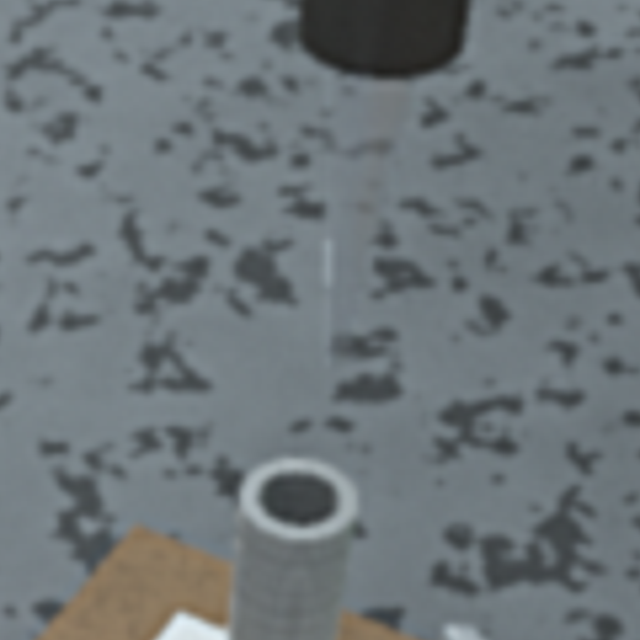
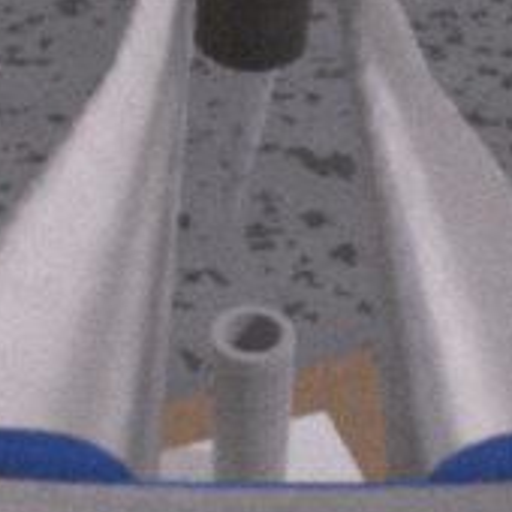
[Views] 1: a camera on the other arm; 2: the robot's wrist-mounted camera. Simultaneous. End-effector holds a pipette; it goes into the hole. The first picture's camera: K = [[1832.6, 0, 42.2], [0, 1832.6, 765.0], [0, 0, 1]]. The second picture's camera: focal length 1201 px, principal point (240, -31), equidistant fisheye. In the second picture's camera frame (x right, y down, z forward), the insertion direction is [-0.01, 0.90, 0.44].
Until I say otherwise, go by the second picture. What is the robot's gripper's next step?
Swing the pipette's top 4 degrees left and 6 degrees away from the camera, pivoting on its lower end. Move the pipette 4 mm right and 2 mm towards the camera. Then slide it straight in.
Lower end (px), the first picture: (334, 362)
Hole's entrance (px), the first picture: (298, 498)
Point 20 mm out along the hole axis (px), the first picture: (313, 382)
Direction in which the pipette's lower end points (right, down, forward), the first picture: [-0.02, 0.73, 0.69]
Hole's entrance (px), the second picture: (253, 332)
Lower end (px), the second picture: (230, 219)
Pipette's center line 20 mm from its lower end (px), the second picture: (239, 135)
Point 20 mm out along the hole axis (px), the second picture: (254, 253)
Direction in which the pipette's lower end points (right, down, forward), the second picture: [-0.08, 0.85, 0.52]
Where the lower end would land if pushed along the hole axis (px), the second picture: (230, 326)
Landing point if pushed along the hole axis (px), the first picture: (312, 520)
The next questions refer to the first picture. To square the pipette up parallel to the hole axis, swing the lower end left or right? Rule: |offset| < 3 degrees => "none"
none
